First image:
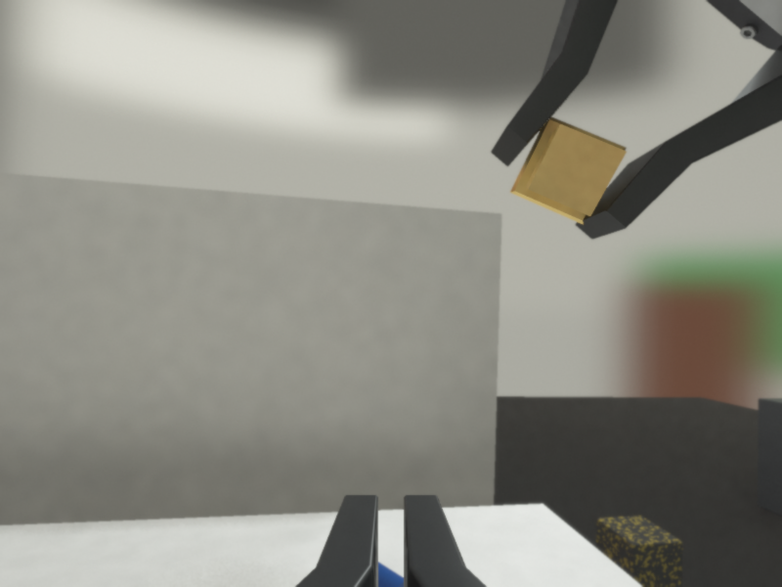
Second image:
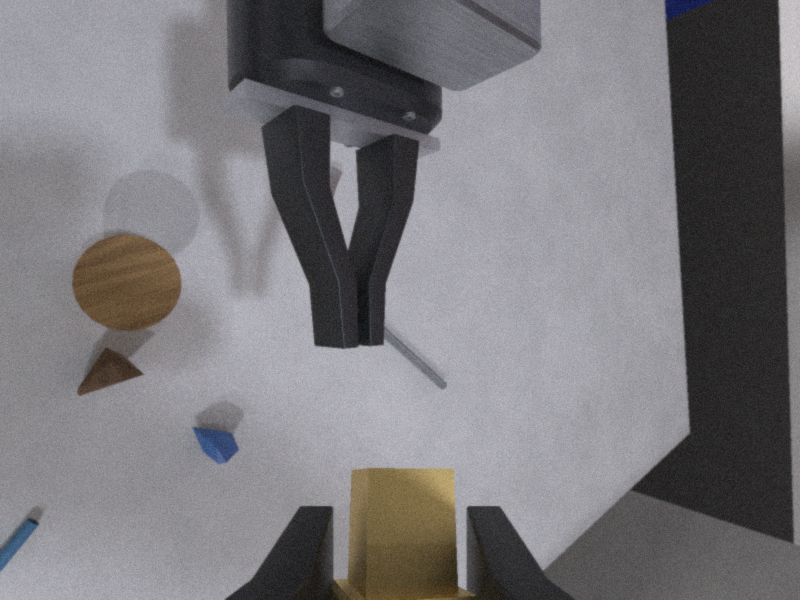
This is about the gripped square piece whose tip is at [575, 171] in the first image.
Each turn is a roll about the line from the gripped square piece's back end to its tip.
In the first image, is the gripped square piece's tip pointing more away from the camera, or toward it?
toward
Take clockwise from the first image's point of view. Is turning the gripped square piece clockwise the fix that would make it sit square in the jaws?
yes
